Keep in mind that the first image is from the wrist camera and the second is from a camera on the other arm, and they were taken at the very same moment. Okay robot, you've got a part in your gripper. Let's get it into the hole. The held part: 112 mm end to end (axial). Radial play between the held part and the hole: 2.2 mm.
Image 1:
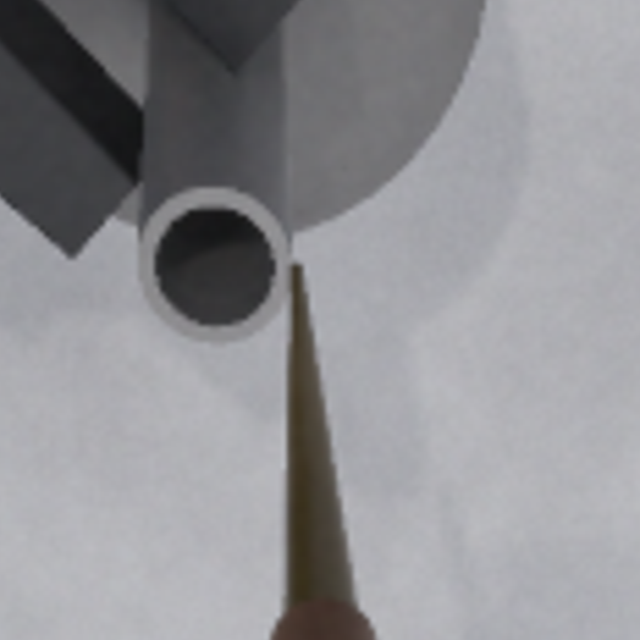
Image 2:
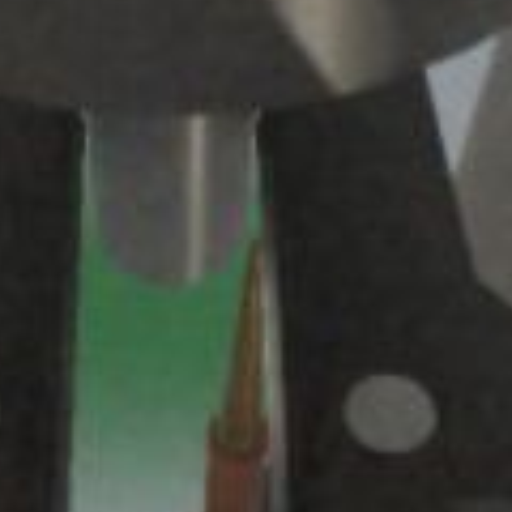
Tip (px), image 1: (296, 269)
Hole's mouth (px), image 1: (214, 267)
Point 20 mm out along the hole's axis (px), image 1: (214, 399)
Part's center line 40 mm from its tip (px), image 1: (318, 574)
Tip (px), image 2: (256, 242)
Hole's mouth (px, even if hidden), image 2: (170, 216)
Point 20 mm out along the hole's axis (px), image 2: (170, 319)
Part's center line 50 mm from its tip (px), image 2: (238, 440)
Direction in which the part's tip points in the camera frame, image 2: [0.00, -0.48, -0.88]
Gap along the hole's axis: 8 mm
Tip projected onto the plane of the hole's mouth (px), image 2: (260, 196)
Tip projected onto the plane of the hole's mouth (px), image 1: (294, 217)

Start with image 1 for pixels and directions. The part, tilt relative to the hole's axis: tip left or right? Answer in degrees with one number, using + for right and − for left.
-1

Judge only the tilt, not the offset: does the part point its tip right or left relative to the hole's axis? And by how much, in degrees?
Left, 1 deg

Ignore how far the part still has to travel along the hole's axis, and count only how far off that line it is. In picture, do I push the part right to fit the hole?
No

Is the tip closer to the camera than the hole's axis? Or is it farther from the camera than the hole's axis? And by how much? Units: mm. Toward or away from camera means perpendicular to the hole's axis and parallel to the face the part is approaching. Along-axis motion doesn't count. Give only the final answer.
Closer, 4 mm

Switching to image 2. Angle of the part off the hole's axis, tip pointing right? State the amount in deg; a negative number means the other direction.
0
